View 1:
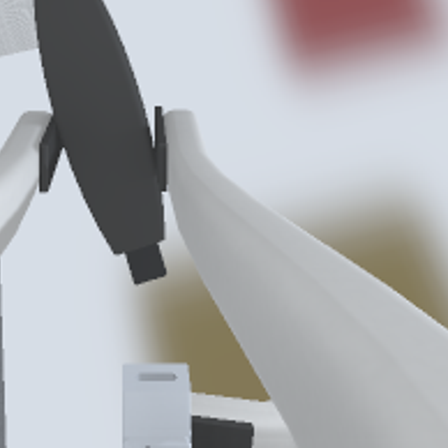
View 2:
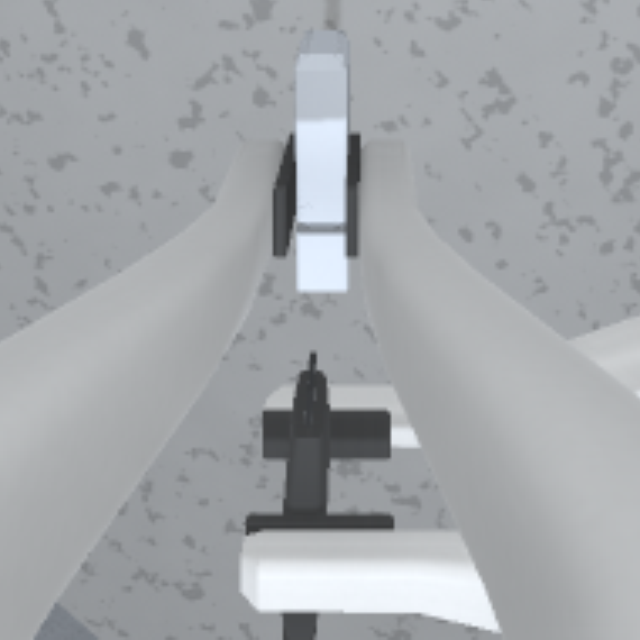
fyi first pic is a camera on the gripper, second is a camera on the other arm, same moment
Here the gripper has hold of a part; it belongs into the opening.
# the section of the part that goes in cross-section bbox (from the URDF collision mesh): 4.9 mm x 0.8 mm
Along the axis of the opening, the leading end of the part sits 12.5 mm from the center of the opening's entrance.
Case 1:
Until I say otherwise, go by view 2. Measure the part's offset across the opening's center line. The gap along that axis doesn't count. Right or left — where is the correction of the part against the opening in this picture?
Right
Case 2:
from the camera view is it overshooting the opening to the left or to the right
to the left
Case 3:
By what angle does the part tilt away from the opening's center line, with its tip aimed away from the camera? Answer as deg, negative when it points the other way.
-17
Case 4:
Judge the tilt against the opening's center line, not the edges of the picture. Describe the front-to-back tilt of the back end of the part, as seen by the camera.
Leaning away from the camera
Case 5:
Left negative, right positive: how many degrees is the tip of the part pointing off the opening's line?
2°
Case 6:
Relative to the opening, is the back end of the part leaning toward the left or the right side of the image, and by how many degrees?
Toward the left side, 2 degrees
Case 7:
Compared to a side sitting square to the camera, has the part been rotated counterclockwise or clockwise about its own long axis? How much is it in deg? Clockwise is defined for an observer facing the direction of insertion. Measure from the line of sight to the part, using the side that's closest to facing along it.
Can't tell exactly from this view: somewhere between 10 degrees clockwise and 19 degrees counterclockwise. A closer look or another angle would help.
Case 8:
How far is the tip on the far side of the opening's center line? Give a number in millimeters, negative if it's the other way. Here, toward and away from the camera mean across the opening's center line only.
1
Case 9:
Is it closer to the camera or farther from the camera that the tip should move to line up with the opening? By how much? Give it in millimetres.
Closer, 1 mm
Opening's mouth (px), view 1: (155, 377)
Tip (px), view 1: (150, 279)
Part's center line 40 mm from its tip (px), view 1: (67, 4)
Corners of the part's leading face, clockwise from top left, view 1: (134, 282), (167, 272), (167, 275), (134, 285)
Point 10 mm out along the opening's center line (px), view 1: (155, 304)
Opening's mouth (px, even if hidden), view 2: (324, 264)
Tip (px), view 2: (311, 371)
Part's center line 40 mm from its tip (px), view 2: (302, 586)
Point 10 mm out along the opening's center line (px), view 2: (325, 353)
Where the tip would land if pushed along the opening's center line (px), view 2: (310, 261)
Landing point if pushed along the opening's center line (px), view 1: (151, 369)
